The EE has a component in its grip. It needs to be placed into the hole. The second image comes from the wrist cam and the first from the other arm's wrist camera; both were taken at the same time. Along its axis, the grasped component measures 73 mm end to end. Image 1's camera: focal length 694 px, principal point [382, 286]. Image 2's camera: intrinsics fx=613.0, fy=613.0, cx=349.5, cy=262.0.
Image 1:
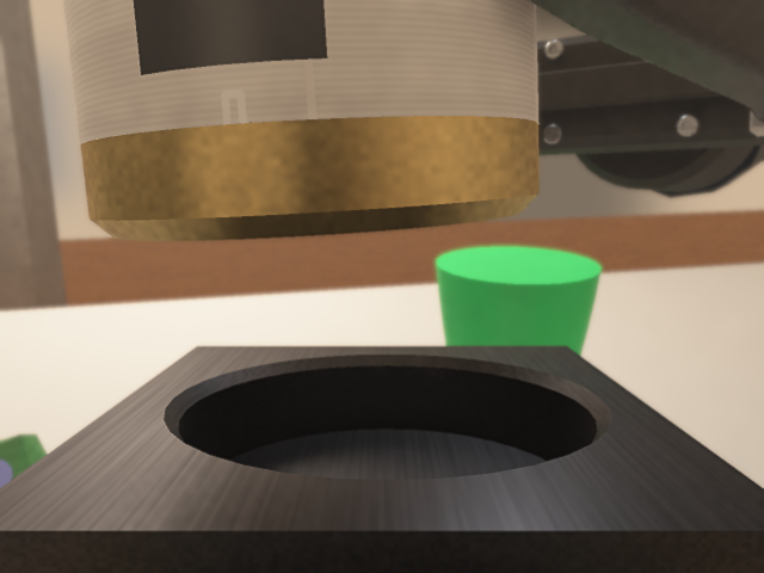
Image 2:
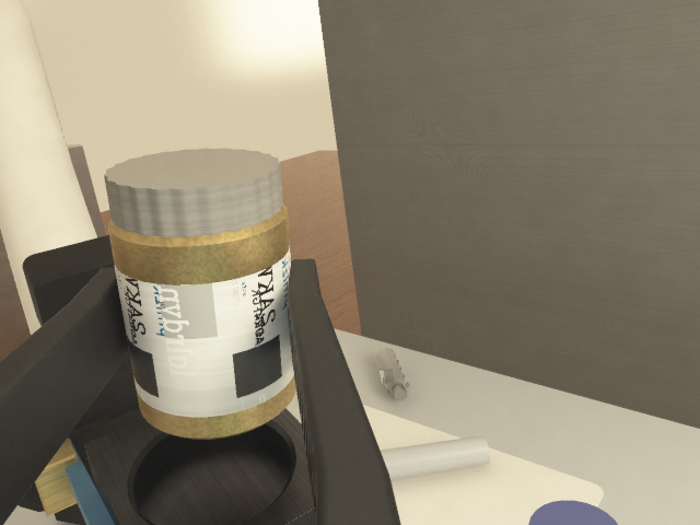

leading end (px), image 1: [320, 221]
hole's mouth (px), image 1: [387, 397]
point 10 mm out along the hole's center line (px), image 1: [387, 317]
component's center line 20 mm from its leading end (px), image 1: [308, 38]
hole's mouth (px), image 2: [213, 465]
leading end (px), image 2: [220, 393]
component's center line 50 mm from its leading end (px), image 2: [203, 245]
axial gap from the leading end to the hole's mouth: 21.8 mm
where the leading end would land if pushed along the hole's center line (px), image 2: [228, 446]
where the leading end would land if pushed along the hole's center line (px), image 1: [322, 408]
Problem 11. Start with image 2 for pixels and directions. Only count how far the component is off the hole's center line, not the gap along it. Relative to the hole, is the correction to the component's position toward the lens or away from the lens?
Toward the lens
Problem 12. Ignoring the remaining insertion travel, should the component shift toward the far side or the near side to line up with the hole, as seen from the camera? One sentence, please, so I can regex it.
It should shift toward the near side.
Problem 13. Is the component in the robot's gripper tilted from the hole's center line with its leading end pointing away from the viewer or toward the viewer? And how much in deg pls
toward, 3°
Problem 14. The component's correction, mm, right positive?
-5.7 mm
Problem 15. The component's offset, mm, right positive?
5.7 mm
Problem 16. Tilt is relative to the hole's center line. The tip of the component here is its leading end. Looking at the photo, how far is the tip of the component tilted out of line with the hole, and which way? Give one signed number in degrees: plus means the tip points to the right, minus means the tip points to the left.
-2°
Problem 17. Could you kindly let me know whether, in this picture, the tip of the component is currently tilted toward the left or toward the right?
The tip is tilted toward the left.
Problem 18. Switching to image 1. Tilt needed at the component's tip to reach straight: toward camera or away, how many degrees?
Toward, 2°
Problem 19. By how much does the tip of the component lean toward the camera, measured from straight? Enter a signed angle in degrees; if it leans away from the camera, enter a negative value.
-2°
